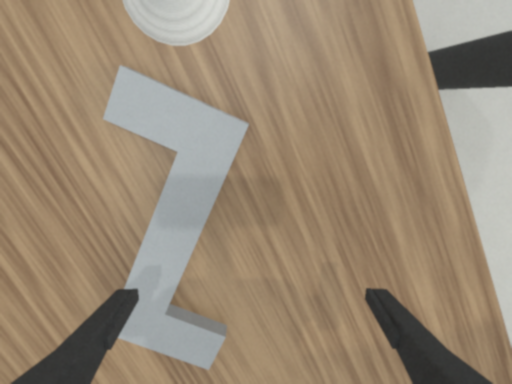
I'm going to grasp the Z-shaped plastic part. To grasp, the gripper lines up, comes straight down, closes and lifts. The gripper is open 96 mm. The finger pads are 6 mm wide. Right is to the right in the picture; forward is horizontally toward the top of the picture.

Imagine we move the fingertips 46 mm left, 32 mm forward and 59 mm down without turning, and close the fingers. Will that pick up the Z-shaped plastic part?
Yes.

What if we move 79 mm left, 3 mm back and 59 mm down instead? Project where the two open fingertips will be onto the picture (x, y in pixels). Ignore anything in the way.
(40, 241) and (200, 241)

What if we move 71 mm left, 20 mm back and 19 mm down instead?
(11, 307) and (205, 307)

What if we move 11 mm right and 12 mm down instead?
(172, 278) and (380, 278)

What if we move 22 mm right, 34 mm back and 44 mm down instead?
(208, 300) and (372, 300)

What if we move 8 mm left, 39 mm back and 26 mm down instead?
(147, 329) and (327, 328)

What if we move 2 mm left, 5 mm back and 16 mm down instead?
(148, 283) and (349, 283)

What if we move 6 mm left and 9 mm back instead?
(128, 312) and (349, 312)
